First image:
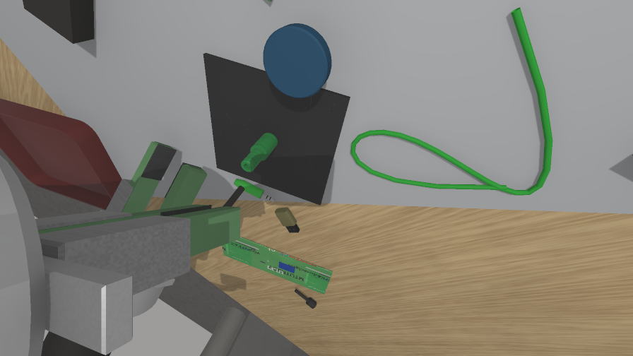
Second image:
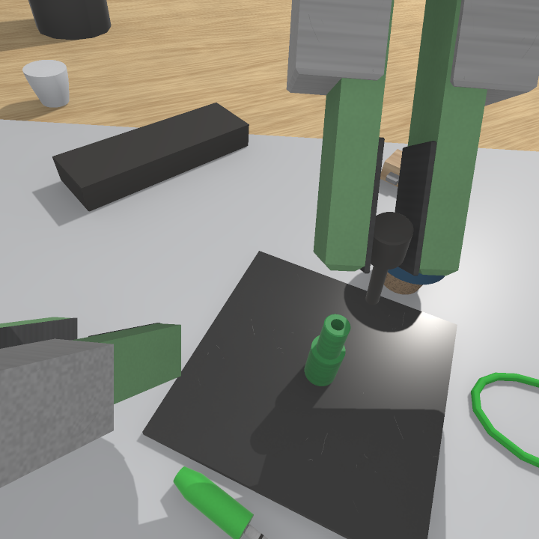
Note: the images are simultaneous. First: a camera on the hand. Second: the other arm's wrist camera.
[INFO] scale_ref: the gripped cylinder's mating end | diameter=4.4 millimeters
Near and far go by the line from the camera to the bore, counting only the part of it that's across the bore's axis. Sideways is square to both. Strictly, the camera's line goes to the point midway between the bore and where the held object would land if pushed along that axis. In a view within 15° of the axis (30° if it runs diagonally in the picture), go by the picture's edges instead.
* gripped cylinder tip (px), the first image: (242, 187)
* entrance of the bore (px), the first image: (246, 166)
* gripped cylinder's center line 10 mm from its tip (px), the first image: (232, 199)
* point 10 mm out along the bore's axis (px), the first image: (239, 175)
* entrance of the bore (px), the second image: (337, 324)
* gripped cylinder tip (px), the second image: (372, 299)
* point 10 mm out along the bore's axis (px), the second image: (343, 309)
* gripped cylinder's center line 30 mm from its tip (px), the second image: (386, 247)
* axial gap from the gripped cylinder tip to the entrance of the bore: 2.0 cm
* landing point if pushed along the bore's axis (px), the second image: (357, 331)
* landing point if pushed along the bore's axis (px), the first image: (256, 169)

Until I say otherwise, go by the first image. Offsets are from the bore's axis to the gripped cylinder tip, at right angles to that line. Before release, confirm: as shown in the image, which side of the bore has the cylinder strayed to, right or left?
Right

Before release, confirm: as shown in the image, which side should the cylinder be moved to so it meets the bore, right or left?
Left

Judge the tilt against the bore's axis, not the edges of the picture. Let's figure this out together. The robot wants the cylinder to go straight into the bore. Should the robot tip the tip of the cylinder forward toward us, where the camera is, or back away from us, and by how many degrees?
Back away from us, 13 degrees.

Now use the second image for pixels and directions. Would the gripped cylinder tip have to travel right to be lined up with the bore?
no

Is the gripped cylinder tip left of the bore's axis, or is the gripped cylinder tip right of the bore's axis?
right
